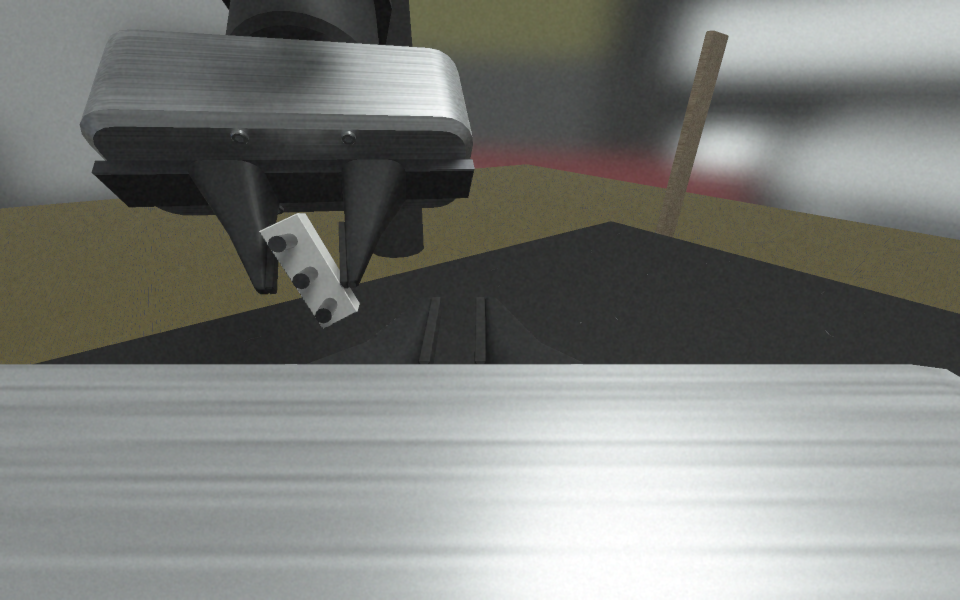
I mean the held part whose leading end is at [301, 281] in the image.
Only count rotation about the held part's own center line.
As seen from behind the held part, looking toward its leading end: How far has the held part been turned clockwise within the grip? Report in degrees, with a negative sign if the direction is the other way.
23
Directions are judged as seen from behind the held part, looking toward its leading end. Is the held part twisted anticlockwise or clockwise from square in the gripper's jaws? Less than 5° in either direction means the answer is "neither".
clockwise
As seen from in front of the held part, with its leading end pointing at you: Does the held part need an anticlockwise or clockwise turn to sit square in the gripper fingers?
clockwise
